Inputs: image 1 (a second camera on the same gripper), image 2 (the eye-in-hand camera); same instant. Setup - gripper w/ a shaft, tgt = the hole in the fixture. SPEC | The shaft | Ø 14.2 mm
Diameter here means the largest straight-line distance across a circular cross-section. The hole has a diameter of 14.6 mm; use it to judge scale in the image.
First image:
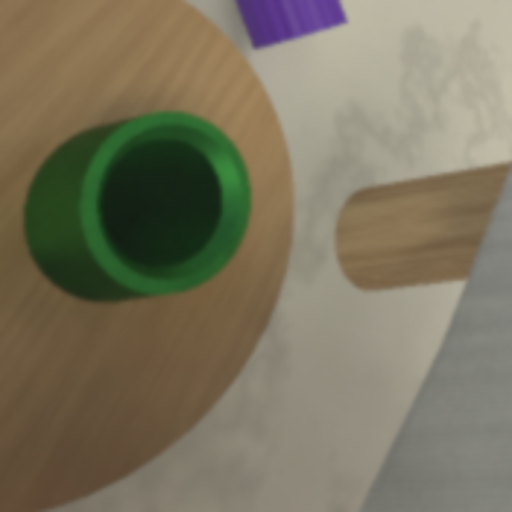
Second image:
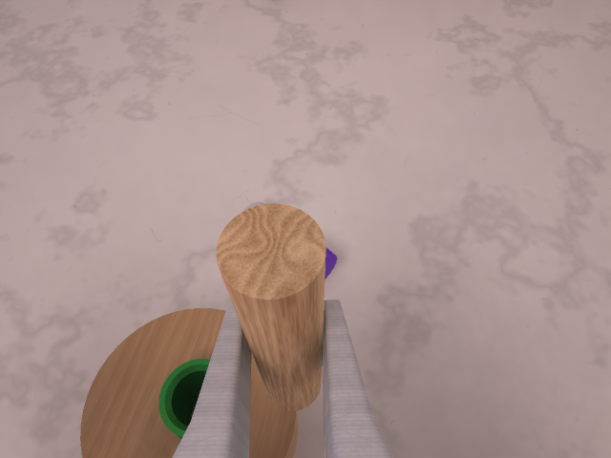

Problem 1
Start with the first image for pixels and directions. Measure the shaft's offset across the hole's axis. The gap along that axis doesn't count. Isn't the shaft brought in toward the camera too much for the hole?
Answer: No
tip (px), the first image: (372,238)
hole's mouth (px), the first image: (176,199)
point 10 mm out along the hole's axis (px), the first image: (243,187)
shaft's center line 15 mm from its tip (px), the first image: (462,224)
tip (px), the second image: (293,381)
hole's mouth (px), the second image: (197,396)
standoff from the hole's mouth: 6 mm
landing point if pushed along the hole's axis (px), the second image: (294,387)
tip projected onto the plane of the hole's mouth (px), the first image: (336,243)
